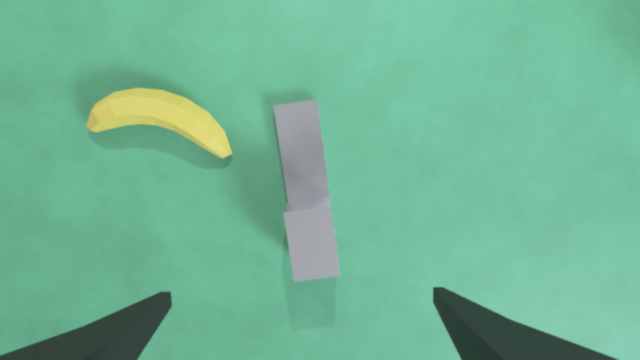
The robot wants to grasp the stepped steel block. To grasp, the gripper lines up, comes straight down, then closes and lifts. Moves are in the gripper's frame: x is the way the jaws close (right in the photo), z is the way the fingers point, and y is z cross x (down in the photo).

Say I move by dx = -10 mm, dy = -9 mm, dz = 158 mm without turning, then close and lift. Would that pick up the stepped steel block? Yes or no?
No
